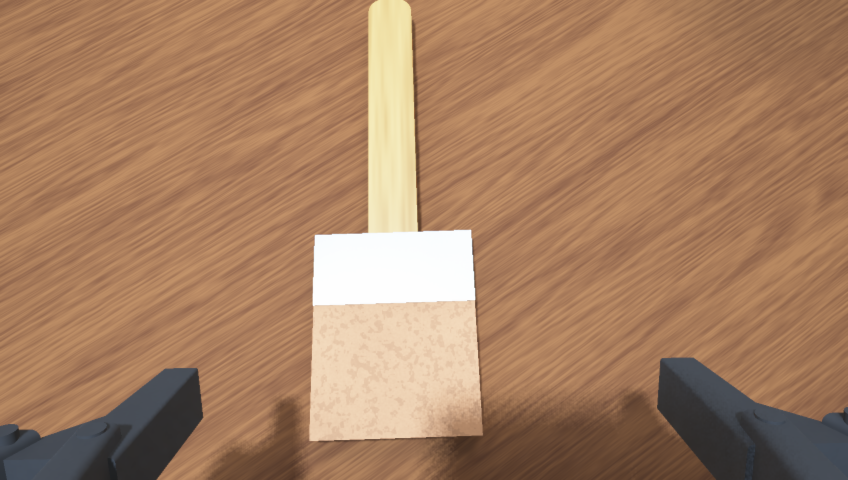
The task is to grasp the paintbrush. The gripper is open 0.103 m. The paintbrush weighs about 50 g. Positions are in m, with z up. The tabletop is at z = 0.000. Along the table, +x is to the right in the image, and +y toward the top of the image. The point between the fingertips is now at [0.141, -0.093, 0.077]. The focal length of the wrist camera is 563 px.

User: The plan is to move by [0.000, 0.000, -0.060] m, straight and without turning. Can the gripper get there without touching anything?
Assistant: Yes

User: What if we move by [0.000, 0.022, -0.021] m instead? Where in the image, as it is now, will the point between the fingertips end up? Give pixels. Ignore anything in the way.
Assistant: [429, 308]

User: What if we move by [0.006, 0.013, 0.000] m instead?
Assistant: [453, 330]
